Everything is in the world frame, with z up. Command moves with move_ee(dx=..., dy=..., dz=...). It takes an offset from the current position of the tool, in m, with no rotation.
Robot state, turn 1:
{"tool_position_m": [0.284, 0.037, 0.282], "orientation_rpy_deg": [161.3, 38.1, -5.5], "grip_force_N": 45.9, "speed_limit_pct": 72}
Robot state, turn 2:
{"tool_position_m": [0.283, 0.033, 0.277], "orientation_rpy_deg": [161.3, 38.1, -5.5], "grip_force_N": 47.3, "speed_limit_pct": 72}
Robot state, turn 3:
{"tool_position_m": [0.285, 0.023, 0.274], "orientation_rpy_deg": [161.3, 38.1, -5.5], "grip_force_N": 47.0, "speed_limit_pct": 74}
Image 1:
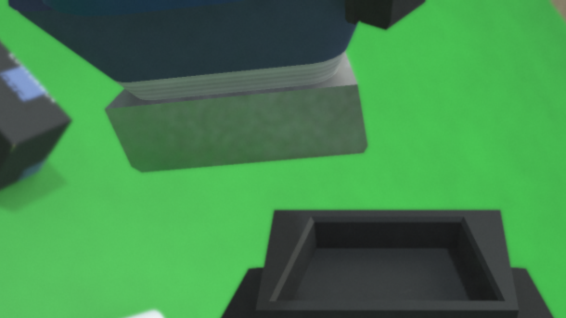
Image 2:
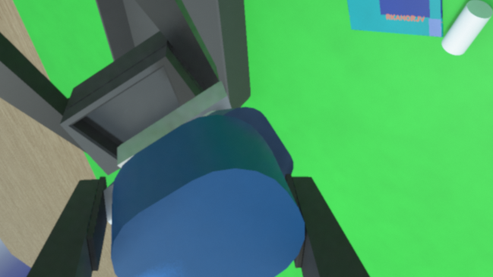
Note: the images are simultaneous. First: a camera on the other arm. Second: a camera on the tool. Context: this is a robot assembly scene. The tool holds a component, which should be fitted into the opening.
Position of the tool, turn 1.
[0.284, 0.037, 0.282]

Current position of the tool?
[0.285, 0.023, 0.274]
